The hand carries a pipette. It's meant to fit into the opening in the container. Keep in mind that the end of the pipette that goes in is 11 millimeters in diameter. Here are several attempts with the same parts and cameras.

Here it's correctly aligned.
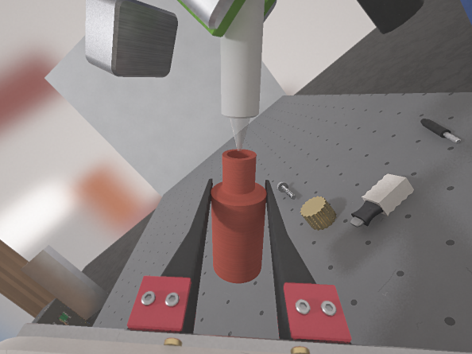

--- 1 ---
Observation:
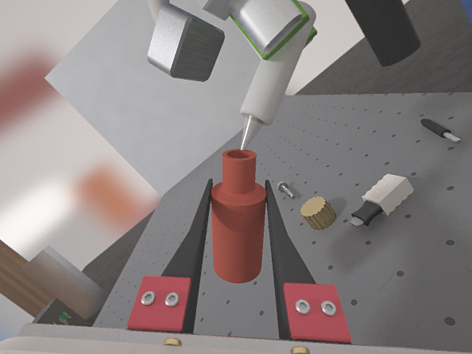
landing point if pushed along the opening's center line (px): x=242, y=151
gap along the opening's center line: 0.7 mm

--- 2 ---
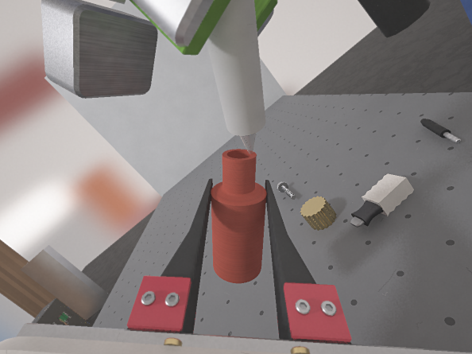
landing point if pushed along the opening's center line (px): x=250, y=153
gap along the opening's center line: 0.6 mm

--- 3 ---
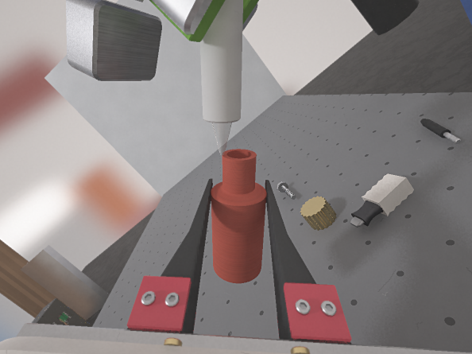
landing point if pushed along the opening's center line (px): x=222, y=155
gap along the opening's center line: 0.4 mm

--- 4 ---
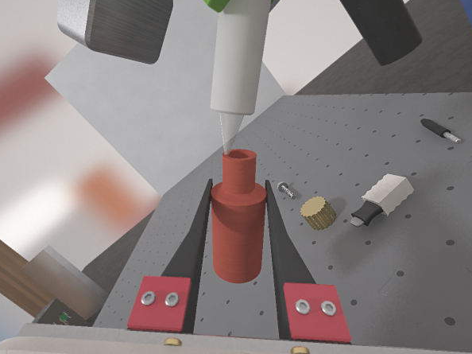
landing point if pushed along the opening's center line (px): x=227, y=168
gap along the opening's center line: 7.3 mm

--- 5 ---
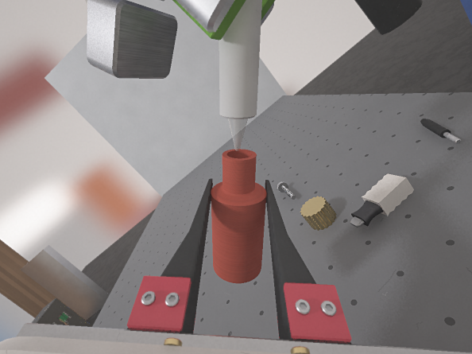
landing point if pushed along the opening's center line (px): x=237, y=152
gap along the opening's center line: 1.4 mm

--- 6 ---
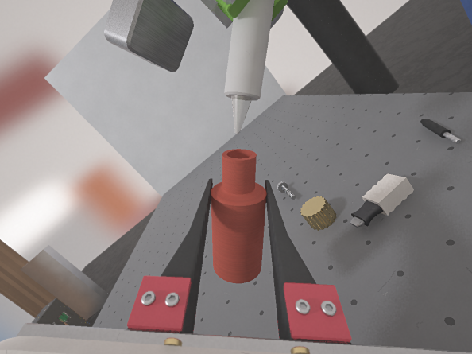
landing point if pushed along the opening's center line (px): x=236, y=152
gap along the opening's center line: 10.9 mm

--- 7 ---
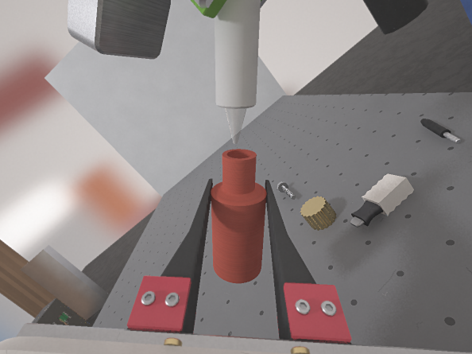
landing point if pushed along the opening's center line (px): x=235, y=157
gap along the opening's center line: 7.8 mm
